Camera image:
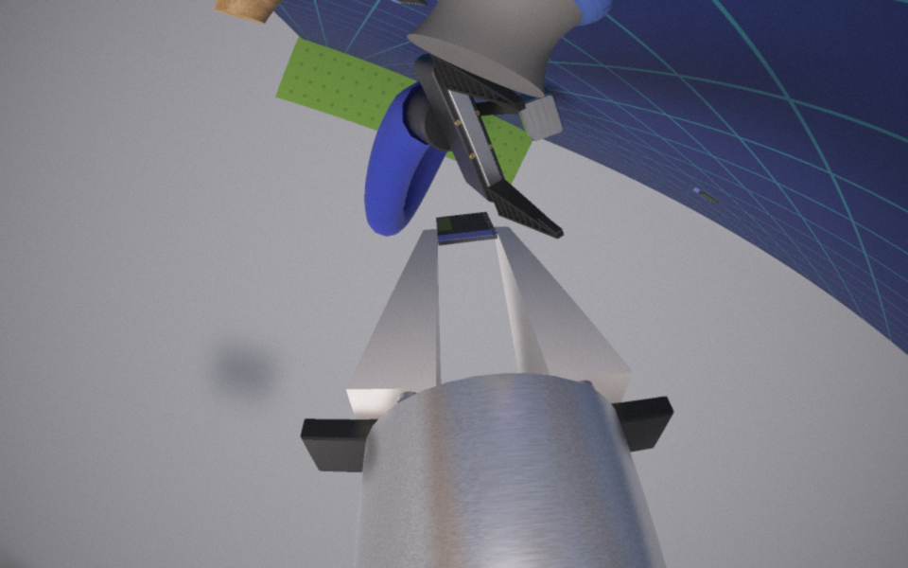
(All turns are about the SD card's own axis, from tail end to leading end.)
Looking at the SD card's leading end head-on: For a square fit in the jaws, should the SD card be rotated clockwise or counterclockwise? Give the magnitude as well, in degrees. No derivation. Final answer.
counterclockwise, 4°
